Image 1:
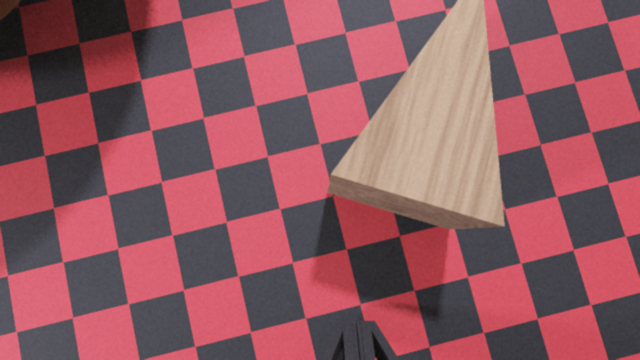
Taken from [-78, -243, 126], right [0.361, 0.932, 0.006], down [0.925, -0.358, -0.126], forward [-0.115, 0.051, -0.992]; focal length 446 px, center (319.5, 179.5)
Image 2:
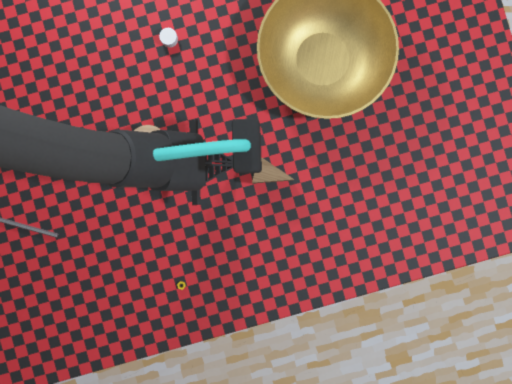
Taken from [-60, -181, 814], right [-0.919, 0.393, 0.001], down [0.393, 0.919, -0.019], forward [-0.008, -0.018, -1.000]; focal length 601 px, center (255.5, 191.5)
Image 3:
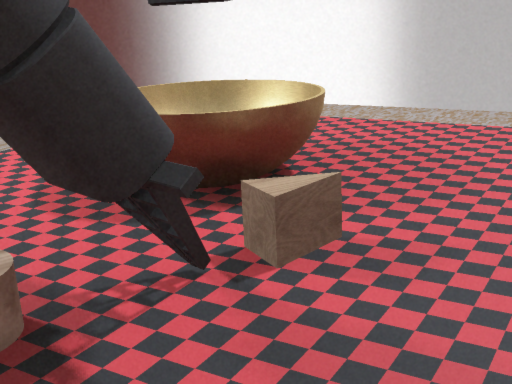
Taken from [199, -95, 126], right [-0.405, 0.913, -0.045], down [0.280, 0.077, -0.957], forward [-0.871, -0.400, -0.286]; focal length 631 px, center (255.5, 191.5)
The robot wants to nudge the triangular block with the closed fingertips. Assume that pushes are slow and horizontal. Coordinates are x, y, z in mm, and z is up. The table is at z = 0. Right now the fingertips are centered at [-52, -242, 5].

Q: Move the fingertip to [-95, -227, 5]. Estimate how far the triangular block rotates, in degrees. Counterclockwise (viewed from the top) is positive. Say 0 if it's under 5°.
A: -25

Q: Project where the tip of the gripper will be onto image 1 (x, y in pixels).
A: [350, 158]

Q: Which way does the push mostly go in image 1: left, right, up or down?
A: up

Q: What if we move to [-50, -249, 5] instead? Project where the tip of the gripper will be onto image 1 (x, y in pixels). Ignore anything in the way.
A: [334, 344]

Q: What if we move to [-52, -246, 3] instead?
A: [343, 332]
